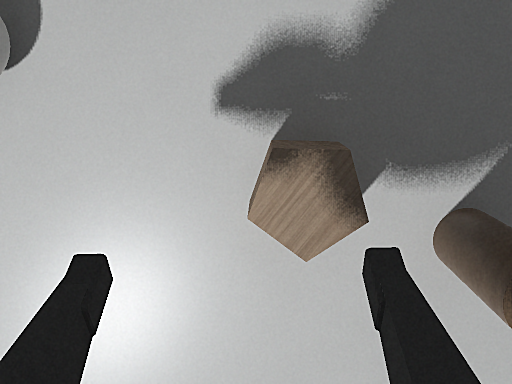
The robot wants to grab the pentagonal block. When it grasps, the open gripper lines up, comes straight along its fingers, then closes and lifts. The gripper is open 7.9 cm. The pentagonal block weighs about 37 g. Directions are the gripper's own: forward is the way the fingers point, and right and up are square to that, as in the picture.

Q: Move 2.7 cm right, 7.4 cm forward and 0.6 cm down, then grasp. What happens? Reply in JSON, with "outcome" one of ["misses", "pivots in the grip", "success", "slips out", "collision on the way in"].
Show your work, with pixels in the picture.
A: Open fingertips: (213, 154) and (393, 150)
Their height above the table: 2.4 cm
Way in: clear.
The fingers overlap it by 1.4 cm from their tips.
Width at the pads: 4.0 cm
Once gripped, the pads press on it about 20° from head-on.
Weight: about 37 g
Center of mass: (305, 192)
The pads can hold that.
Answer: {"outcome": "success"}
